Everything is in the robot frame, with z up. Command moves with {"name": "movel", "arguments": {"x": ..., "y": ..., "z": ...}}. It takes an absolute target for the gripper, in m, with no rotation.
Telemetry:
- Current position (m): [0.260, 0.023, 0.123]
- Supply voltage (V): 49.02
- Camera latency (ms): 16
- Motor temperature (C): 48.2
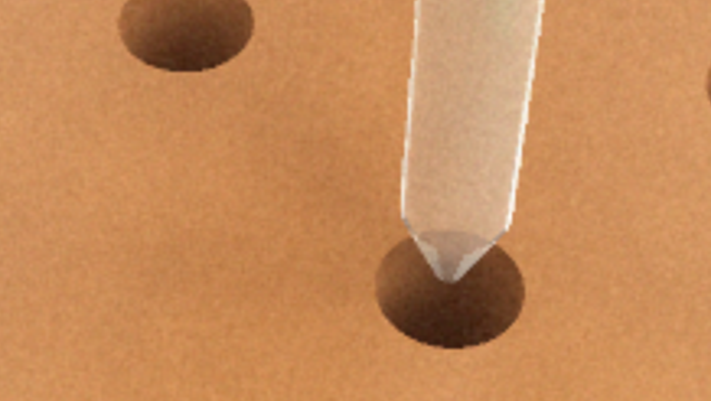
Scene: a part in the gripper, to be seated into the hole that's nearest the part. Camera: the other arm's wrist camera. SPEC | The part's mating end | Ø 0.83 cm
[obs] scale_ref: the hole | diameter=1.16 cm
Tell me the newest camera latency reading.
16 ms
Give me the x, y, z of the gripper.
[0.260, 0.023, 0.123]
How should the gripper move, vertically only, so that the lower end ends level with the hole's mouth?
{"name": "movel", "arguments": {"x": 0.260, "y": 0.023, "z": 0.122}}
